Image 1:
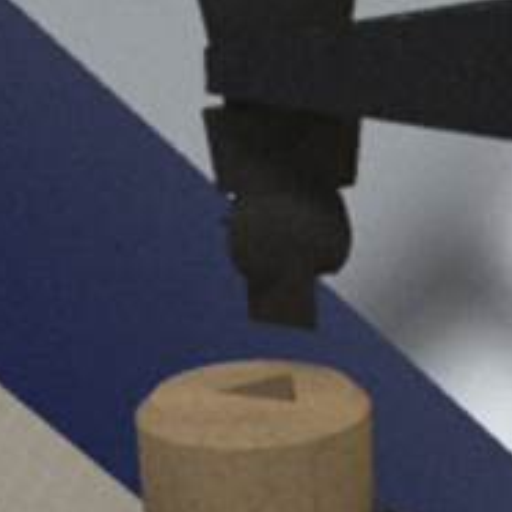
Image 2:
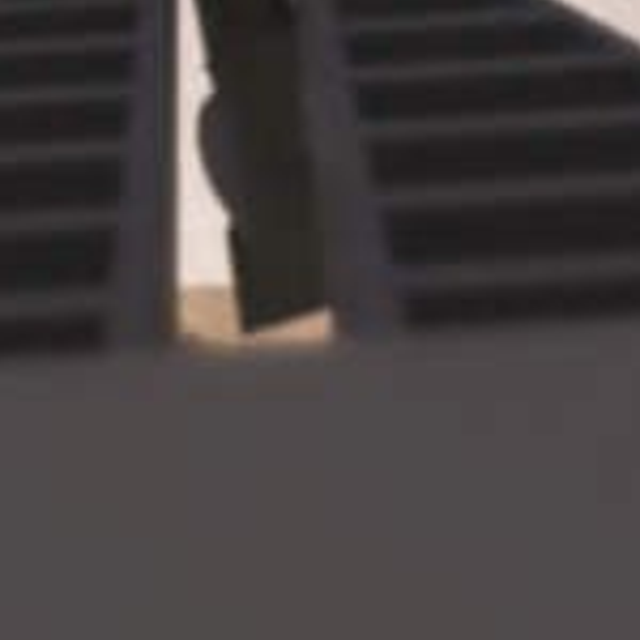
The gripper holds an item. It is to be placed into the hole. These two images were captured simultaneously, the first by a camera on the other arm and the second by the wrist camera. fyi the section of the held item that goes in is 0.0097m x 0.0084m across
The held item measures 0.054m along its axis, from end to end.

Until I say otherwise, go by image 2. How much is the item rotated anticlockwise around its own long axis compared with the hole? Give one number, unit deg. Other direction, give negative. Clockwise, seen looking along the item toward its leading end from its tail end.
-1
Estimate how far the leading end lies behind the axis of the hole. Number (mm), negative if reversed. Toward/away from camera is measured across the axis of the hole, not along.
-2.3
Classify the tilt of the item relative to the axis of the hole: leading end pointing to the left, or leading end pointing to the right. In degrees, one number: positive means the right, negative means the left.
5
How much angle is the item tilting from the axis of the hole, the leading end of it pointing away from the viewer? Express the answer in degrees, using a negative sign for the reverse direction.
1
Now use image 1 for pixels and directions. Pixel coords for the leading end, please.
(293, 319)
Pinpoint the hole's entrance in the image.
(264, 387)
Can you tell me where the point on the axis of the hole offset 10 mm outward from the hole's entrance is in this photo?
(260, 308)
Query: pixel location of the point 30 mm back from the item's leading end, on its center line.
(281, 79)
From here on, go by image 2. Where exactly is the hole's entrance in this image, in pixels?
(213, 370)
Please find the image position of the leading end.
(287, 303)
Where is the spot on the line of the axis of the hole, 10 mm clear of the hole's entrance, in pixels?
(206, 260)
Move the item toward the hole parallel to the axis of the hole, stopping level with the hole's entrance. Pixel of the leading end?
(291, 381)
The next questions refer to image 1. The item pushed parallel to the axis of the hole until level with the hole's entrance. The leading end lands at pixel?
(295, 372)
